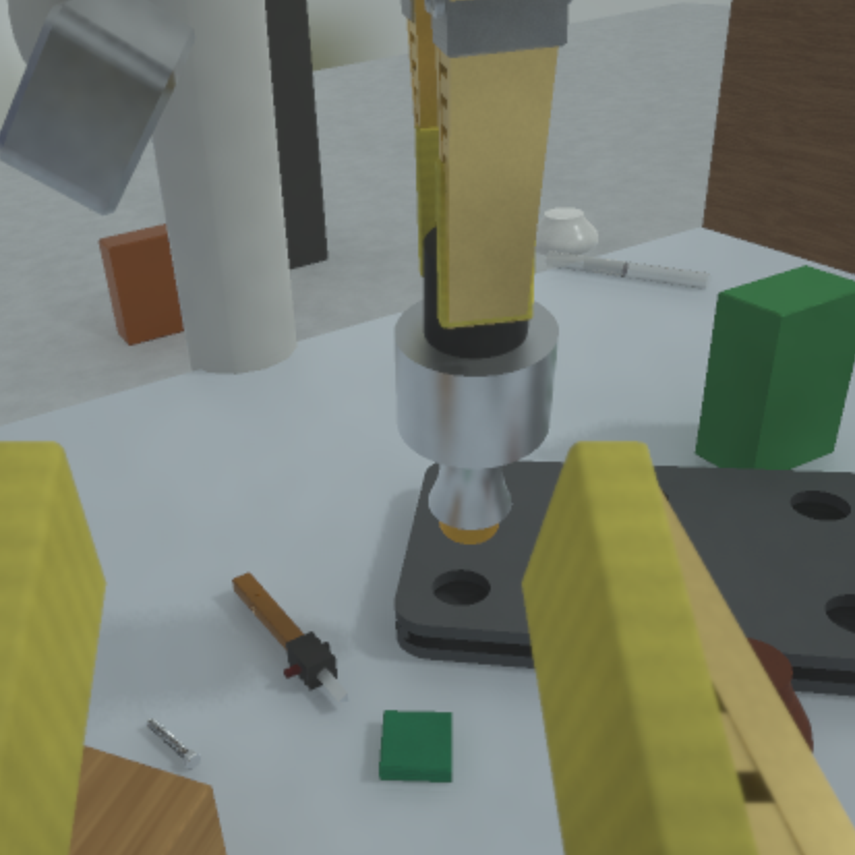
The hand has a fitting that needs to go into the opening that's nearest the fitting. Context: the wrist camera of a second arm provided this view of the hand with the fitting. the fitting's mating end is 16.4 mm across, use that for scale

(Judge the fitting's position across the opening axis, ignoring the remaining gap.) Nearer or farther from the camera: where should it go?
farther

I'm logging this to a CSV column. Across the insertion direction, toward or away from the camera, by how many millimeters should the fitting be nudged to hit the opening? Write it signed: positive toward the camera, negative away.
-9.0

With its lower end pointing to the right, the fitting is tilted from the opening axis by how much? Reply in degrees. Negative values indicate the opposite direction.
-1.4

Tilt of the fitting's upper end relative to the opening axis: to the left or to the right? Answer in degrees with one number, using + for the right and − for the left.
1.4

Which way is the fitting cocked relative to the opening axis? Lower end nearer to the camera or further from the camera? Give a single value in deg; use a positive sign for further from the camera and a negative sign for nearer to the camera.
9.0

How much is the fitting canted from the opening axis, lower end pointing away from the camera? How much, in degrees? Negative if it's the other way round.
9.0
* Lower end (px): [468, 524]
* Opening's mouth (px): [461, 587]
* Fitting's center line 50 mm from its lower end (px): [473, 376]
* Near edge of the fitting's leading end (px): [469, 544]
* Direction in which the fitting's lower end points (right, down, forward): [0.09, 0.74, 0.67]
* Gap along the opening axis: 29.4 mm
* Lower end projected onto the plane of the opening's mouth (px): [469, 606]
